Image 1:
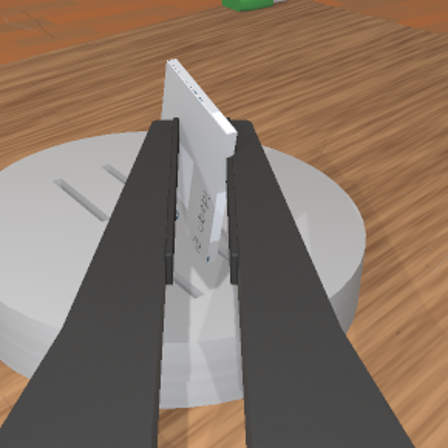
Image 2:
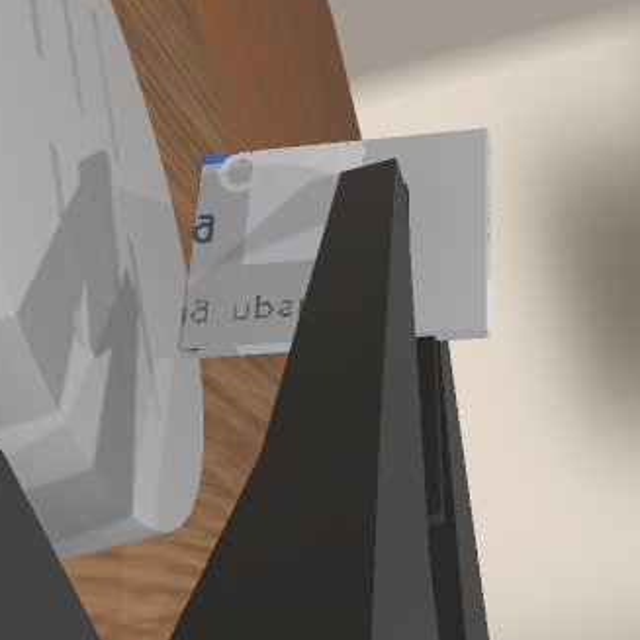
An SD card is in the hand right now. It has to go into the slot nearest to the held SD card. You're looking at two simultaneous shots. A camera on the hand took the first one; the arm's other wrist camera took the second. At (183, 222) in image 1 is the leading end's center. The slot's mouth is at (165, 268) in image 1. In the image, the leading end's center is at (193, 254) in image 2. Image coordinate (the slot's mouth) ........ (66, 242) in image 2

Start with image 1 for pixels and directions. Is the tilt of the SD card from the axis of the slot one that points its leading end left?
Yes
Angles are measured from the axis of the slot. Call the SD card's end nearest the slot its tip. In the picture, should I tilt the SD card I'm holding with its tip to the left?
No
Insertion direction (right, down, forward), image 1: [-0.03, 0.91, 0.41]
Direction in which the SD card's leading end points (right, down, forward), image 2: [-0.98, 0.08, 0.20]
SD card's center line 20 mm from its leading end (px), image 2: (375, 238)
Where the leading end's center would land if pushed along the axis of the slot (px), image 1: (182, 277)
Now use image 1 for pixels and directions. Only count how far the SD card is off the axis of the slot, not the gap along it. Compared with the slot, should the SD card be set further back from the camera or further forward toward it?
Further back
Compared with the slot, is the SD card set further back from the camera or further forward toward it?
Further forward
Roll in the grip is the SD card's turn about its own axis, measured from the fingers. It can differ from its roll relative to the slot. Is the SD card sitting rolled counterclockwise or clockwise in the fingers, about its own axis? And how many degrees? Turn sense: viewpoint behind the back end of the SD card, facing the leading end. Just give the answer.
27 degrees counterclockwise
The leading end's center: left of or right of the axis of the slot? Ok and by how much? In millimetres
3.7 mm right
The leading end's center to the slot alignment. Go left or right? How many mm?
3.7 mm left
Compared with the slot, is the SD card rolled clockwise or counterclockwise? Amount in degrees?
9 degrees clockwise
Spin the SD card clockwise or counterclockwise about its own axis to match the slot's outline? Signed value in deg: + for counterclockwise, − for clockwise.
+9
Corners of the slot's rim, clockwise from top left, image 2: (48, 139), (56, 149), (85, 350), (77, 342)
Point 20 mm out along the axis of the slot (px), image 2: (245, 194)
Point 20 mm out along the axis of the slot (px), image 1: (166, 185)
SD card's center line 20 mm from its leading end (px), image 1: (193, 145)
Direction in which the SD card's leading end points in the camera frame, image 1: [-0.11, 0.79, 0.60]
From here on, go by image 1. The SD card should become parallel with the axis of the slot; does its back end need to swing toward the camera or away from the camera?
Away
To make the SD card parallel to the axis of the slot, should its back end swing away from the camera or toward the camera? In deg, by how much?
13 degrees away
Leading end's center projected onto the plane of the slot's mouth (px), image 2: (75, 285)
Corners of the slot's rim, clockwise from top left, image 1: (128, 244), (138, 240), (204, 294), (194, 298)
